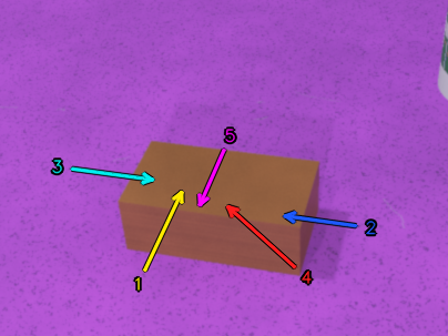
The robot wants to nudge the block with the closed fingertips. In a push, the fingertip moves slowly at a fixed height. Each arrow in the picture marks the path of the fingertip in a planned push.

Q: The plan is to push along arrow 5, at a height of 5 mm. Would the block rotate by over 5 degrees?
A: Yes

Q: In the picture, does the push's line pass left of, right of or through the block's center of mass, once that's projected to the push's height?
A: Left of it

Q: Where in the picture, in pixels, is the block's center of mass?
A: (222, 205)

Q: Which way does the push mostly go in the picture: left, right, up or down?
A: down
